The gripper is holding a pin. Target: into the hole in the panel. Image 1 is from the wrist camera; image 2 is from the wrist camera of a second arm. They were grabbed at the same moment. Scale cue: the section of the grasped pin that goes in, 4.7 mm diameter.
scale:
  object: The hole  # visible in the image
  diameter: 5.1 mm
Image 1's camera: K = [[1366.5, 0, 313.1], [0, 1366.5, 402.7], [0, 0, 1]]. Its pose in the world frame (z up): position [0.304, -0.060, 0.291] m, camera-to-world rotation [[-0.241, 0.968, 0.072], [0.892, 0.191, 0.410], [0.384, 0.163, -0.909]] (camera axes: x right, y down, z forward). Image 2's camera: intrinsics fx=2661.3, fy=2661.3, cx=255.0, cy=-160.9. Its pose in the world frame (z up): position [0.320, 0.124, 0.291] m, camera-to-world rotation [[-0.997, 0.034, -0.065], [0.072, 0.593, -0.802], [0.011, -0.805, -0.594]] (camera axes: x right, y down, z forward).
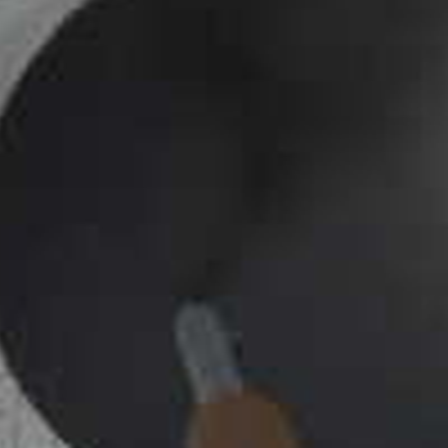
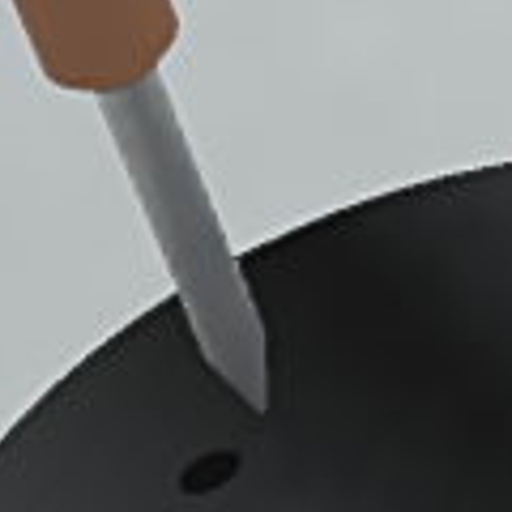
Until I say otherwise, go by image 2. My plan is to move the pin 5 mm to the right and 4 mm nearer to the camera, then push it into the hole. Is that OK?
No. That move goes the wrong way. Tilt the pin's rear end 2.3° to the left and 11.6° further from the camera, pivoting on its tip. Move the pin 5 mm to the left and 4 mm nearer to the camera. Then push it straight in.
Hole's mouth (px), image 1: [222, 348]
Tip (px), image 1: [188, 303]
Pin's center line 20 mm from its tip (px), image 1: [213, 373]
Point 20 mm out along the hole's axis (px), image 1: [211, 427]
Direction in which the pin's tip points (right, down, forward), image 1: [-0.21, -0.42, 0.88]
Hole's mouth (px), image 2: [209, 472]
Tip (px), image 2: [262, 409]
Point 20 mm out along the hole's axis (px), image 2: [99, 249]
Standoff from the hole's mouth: 0 mm
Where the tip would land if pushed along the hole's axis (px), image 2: [263, 411]
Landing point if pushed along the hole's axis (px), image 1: [188, 303]
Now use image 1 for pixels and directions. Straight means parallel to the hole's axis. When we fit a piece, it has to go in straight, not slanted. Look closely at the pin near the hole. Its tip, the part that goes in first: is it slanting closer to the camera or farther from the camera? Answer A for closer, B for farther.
B
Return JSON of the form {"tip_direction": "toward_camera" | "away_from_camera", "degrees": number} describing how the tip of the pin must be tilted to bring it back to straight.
{"tip_direction": "toward_camera", "degrees": 3.5}
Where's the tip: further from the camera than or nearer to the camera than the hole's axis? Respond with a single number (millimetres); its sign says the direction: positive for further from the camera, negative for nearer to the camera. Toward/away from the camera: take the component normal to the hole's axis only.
-5
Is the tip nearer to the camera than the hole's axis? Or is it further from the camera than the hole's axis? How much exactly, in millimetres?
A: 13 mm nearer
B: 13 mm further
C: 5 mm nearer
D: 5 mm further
C
